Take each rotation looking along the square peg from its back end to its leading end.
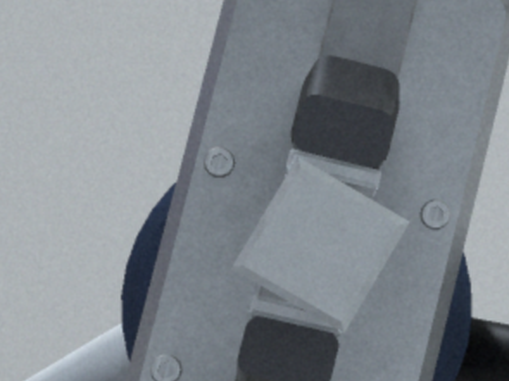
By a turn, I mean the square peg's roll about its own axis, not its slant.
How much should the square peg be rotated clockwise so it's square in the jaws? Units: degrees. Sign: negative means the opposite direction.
16.7
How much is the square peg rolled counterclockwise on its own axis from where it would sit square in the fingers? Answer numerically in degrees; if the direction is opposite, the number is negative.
16.7
